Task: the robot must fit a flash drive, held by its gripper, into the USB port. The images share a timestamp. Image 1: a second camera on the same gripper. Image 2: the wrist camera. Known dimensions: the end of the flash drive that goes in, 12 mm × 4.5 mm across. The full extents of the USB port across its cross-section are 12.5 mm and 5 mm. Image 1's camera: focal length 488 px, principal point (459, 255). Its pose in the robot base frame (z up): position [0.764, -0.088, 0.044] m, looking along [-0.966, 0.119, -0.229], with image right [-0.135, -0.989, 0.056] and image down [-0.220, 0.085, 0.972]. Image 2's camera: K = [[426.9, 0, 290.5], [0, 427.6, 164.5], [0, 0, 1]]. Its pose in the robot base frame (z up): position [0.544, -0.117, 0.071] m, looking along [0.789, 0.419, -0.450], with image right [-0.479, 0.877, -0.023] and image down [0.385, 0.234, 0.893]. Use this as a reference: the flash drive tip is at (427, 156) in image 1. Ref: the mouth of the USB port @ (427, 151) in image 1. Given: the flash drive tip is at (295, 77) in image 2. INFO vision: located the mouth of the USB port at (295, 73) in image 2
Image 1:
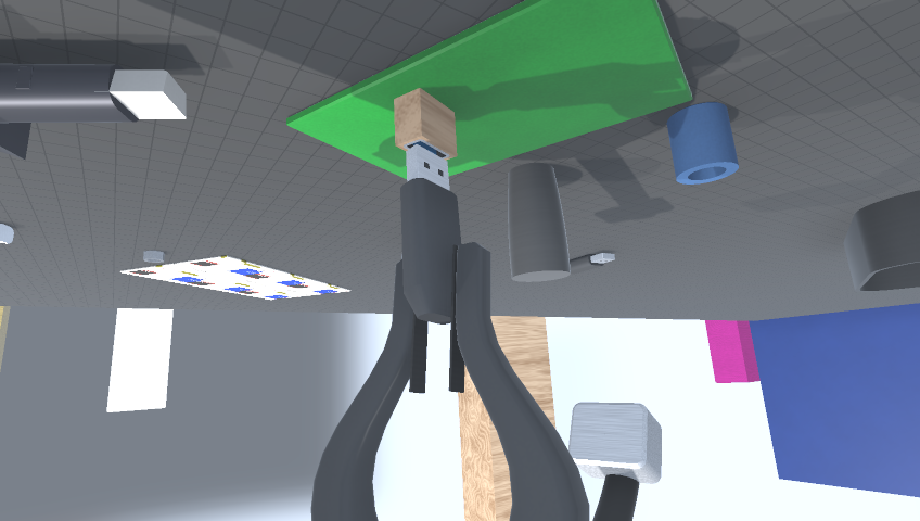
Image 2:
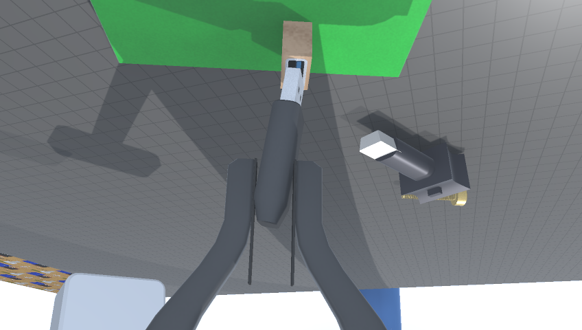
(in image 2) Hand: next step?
Tilt the flash drive's tail end 8° to the right and 9° toward the viewer, pivoting on its tip. Turn it 9° clockwise, as seen from its tail end. Then guide it straight in.

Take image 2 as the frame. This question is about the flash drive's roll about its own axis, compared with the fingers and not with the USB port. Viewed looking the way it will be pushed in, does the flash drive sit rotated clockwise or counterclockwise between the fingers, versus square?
counterclockwise
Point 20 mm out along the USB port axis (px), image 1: (430, 219)
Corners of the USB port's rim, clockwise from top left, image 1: (406, 146), (420, 140), (447, 156), (433, 160)
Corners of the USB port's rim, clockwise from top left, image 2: (288, 60), (304, 61), (301, 86), (286, 85)
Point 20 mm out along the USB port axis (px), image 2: (294, 127)
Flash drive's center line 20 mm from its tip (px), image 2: (284, 135)
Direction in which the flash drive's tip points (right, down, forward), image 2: [0.17, -0.94, 0.30]
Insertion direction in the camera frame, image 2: [0.02, -0.89, 0.45]
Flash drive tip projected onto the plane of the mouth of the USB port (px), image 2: (295, 73)
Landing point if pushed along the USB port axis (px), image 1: (426, 151)

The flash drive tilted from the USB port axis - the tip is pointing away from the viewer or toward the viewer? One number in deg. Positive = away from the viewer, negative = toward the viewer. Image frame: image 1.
12
